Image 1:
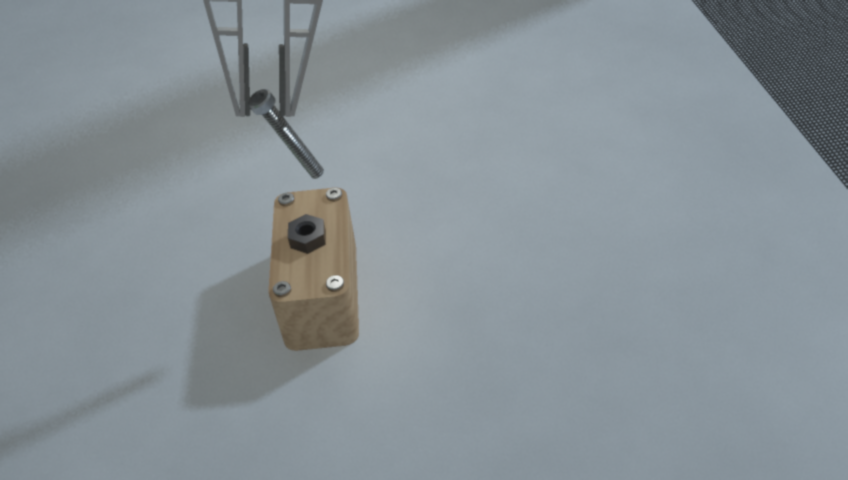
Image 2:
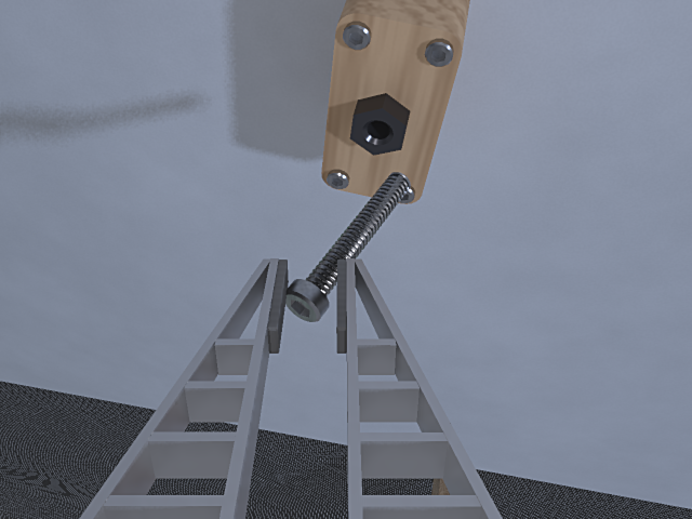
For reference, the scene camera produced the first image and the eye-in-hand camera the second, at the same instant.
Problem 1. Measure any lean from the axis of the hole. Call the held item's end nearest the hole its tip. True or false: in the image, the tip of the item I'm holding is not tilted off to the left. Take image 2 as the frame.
True

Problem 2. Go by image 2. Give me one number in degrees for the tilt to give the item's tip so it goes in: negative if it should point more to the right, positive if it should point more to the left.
+20°

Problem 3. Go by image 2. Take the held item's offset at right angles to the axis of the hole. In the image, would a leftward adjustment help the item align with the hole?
Yes

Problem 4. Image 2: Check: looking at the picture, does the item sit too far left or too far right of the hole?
Too far right

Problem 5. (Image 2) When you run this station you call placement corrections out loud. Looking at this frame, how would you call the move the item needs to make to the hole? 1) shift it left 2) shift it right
1

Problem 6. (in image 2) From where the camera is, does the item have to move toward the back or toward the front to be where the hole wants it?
back

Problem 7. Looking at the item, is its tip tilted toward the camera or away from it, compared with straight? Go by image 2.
toward

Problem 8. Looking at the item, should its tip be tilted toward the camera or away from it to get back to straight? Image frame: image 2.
away

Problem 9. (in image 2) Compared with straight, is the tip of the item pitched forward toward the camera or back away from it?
The tip is pitched forward toward the camera.
